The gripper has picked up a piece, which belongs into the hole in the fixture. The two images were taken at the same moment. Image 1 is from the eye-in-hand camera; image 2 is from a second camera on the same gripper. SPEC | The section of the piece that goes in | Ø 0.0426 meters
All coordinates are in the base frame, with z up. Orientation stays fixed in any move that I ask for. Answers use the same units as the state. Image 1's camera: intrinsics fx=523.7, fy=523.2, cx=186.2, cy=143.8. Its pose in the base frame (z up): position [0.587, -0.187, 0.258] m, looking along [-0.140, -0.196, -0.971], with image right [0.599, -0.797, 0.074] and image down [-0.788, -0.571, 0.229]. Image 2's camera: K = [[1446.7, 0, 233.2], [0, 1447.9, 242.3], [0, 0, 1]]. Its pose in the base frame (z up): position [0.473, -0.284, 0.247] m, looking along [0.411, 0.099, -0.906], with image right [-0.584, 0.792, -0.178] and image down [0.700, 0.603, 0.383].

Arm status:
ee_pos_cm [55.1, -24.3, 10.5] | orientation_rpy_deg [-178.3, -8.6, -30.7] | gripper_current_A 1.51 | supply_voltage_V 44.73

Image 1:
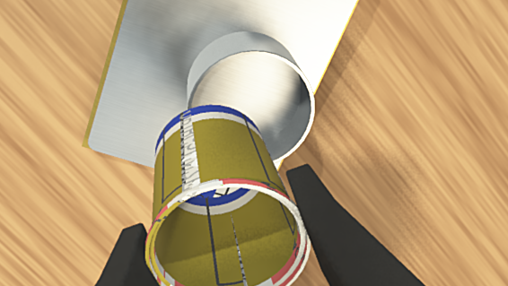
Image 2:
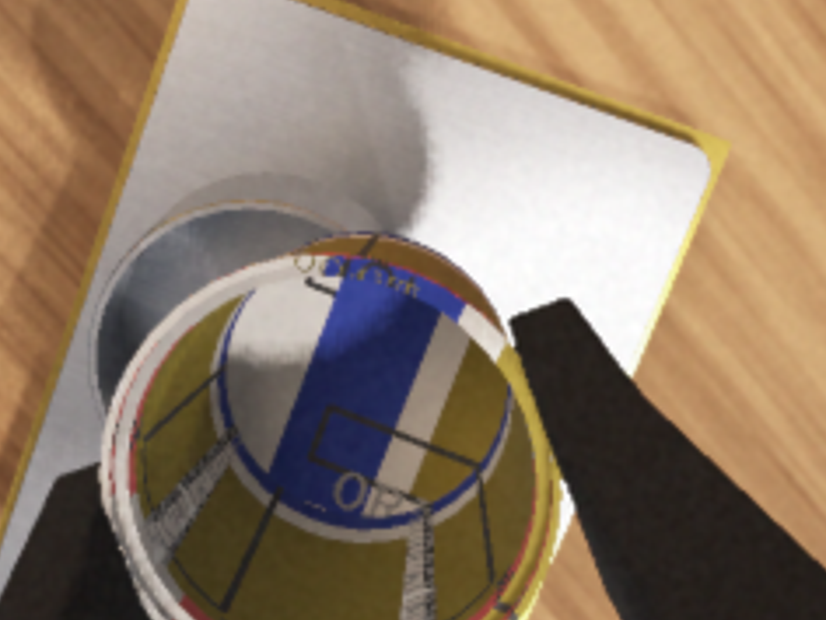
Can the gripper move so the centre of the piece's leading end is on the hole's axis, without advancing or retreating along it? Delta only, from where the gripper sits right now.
[1.6, -1.1, 0.3]
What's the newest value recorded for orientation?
[-178.3, -8.6, -30.7]
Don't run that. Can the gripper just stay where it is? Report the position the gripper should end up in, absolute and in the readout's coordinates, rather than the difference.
[55.1, -24.3, 10.5]
